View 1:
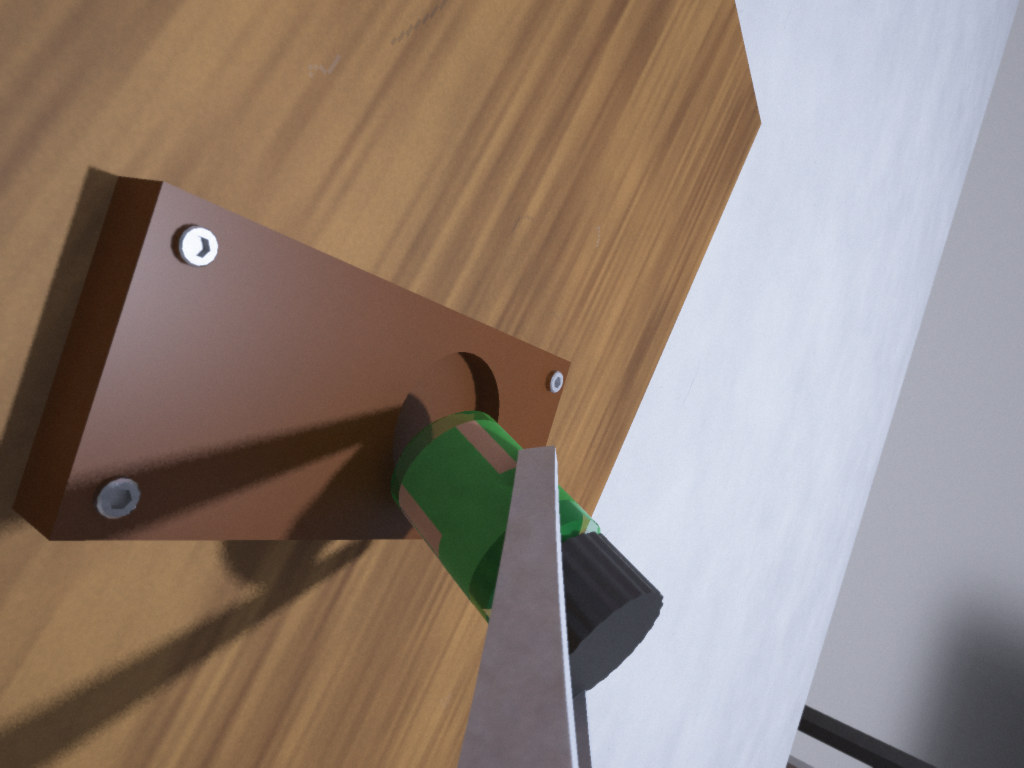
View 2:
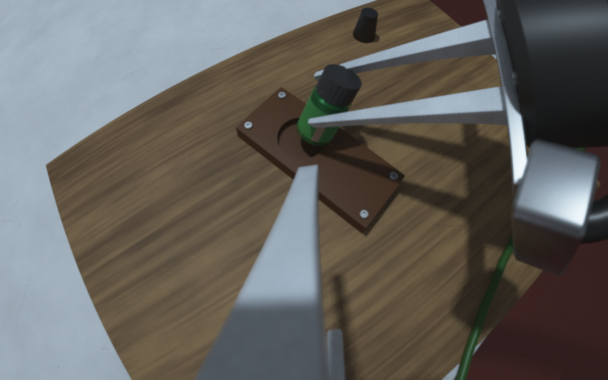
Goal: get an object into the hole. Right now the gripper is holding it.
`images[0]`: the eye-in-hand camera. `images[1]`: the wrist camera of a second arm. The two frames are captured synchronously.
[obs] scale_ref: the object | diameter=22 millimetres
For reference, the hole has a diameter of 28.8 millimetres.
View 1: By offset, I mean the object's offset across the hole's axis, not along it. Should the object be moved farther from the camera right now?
Yes
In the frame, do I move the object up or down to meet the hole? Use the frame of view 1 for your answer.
up
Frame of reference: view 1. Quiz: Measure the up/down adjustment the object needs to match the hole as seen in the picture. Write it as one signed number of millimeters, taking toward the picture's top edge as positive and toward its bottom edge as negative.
+5.1 mm
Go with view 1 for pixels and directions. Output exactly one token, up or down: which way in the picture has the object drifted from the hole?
down
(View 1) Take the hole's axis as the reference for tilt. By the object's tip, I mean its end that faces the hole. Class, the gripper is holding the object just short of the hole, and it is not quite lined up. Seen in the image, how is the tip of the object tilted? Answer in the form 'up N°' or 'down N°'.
up 22°
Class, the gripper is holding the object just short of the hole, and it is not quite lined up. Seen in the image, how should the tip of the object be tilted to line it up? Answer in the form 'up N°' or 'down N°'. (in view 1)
down 22°
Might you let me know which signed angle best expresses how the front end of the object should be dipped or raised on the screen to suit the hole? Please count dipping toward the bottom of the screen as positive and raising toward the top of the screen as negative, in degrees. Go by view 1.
+22°
